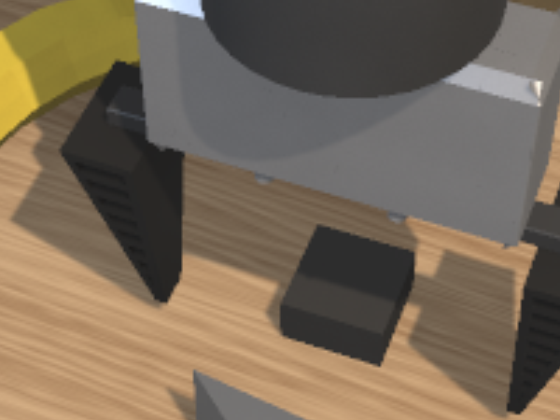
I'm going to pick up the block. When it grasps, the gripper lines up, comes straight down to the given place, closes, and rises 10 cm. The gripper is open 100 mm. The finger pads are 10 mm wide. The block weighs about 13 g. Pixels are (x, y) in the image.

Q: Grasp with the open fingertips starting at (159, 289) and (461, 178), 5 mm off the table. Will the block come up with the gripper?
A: No.
